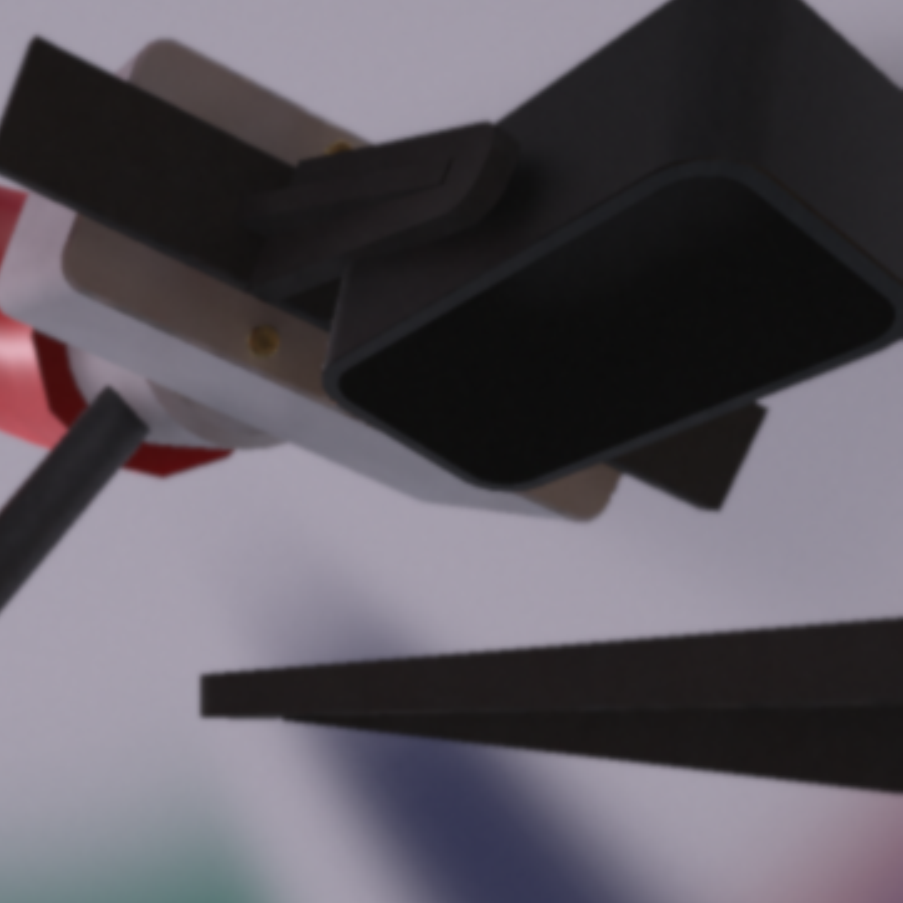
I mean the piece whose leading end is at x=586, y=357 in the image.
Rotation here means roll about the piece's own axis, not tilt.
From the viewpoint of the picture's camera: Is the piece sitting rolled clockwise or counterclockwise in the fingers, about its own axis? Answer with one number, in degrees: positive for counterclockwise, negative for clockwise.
-8.5
